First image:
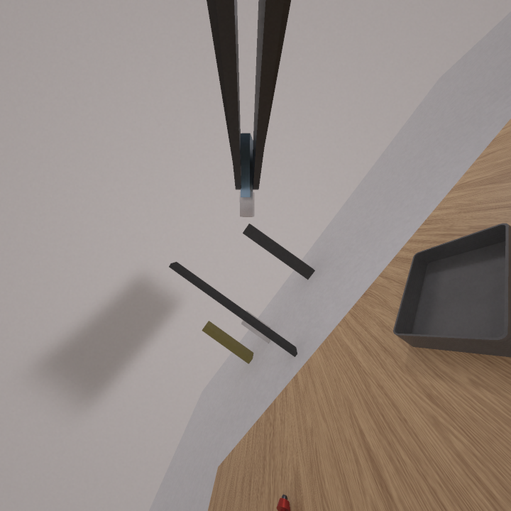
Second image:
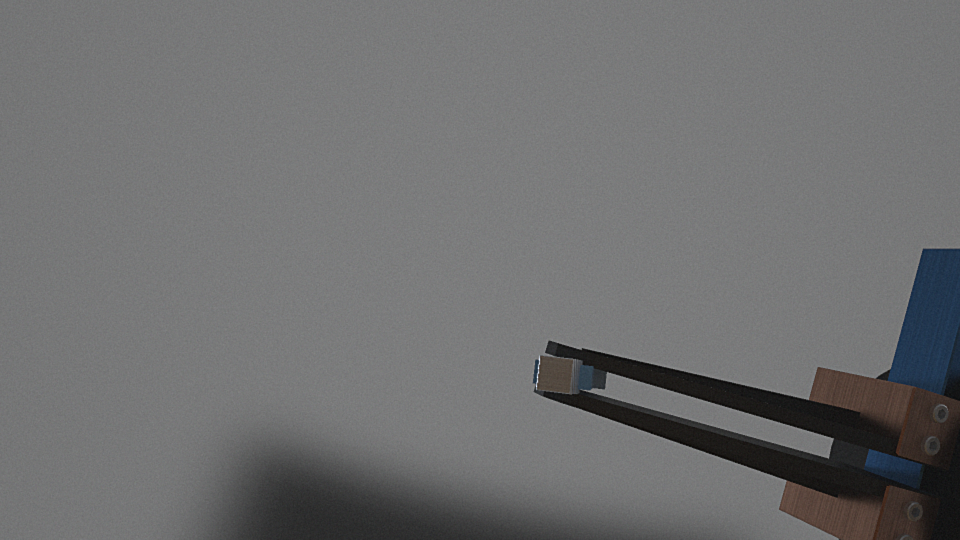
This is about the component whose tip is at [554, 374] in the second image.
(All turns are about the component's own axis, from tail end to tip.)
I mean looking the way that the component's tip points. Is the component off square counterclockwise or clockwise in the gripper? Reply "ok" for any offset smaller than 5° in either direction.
clockwise
